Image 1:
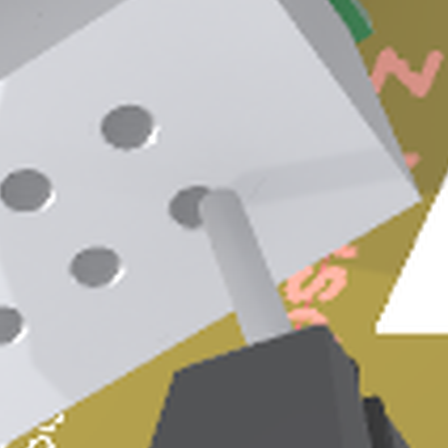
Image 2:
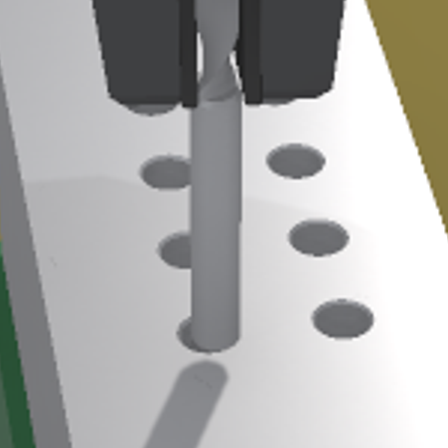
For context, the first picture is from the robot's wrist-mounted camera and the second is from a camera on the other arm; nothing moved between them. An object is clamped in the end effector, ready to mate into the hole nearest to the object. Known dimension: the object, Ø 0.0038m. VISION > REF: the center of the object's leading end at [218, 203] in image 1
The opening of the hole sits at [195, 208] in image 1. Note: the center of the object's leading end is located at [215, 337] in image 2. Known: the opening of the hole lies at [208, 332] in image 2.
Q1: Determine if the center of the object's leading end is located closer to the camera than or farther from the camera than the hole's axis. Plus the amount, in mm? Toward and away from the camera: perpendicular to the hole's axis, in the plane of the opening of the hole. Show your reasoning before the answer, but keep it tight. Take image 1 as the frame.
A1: Image 1: leading end at [218, 203], hole at [195, 208]
Image 2: leading end at [215, 337], hole at [208, 332]
Let g be the gap along the axis, d the offset away from image 1's camera, and s the offset to the right in image 1
s ≈ 2.1 mm
In image 1 it looks 0.0 mm out along the axis: 0.6 g + 0.8 d - 0.01 s = 0.0
In image 2 it looks 0.5 mm across the axis (right is positive): -0.97 d - 0.23 s = 0.5
Solving: g = 1.4 mm, d = -1.0 mm
So: closer, 1.0 mm

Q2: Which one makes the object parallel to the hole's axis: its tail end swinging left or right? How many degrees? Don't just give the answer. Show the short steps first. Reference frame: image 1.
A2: Leading end at [218, 203]
10 mm back along its center line: [244, 271]
If it were straight, that would be at [236, 275]
The difference has a component of 8.7 px right
At about 12.16 px/mm, that's 8.7 / 12.16 = 0.7 mm
Its tail end leans asin(0.7 / 10) = 4° that way, so its leading end points left
So: left, 4°

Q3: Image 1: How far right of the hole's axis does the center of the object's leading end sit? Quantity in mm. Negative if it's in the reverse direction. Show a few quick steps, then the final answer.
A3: Leading end at [218, 203], hole at [195, 208]
Gap along the axis ≈ 1.4 mm
Pushed straight in, it lands at [216, 194]
Its miss has a component of 23.5 px right
Scale that way ≈ 11.33 px/mm
Offset = 23.5 / 11.33 = 2.1 mm
So: 2.1

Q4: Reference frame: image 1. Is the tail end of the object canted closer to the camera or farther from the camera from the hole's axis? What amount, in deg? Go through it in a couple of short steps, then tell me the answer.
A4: If it were straight, the object would be seen about 37° from end-on
It's seen about 36° from end-on
Its tail end leans 37 - 36 = 1° closer to the camera, so its leading end points farther from the camera
So: closer, 1°
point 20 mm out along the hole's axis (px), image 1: [230, 359]
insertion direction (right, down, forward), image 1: [-0.15, -0.54, 0.83]
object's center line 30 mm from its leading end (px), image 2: [215, 36]
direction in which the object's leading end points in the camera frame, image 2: [-0.12, 0.72, 0.68]
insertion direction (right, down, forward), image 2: [-0.11, 0.77, 0.63]
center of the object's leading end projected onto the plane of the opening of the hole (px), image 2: [216, 351]
